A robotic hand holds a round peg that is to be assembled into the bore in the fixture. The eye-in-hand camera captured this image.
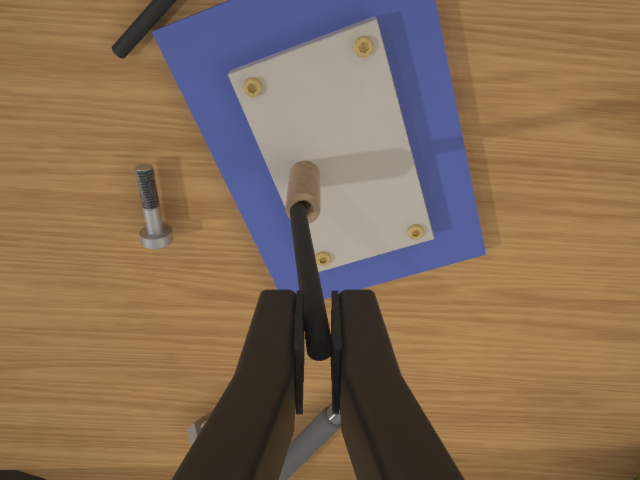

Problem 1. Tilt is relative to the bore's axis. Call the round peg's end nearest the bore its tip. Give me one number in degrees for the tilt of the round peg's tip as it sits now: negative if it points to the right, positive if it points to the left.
+5°
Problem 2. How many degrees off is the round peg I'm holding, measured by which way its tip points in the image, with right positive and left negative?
-5°
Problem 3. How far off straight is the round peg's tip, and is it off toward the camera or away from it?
6°, away from the camera
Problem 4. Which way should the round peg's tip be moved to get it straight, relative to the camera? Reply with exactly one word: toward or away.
toward
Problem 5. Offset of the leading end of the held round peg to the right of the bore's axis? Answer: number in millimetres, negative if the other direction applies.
-1
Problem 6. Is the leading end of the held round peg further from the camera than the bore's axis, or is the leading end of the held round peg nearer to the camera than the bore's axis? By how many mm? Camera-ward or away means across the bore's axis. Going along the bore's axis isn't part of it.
0 mm
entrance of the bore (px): (302,209)
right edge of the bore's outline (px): (311,209)
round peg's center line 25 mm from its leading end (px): (304,252)
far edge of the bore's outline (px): (302,217)
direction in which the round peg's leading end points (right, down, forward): [-0.10, -0.45, 0.89]
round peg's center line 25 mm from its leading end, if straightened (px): (294,260)
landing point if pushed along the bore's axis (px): (297,208)
